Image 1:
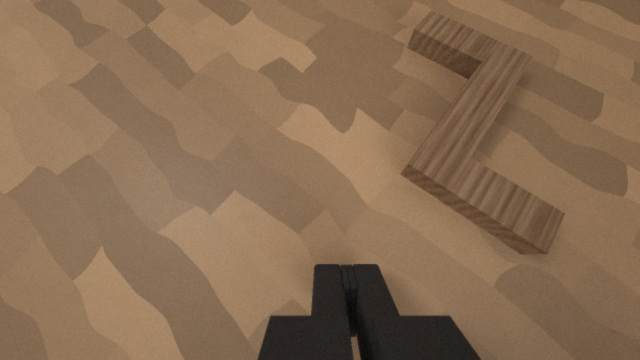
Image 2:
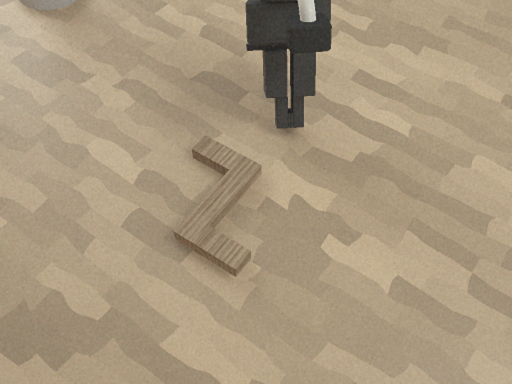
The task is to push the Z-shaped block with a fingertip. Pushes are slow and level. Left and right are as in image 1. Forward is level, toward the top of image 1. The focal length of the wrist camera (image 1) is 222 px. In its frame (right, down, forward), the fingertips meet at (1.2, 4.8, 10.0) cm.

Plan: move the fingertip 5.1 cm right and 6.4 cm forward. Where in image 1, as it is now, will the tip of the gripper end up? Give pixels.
(434, 157)

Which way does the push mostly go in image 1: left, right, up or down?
up

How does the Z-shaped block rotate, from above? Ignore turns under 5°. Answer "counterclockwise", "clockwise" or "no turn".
no turn

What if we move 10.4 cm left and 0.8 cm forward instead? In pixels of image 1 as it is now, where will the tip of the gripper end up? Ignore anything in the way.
(125, 268)
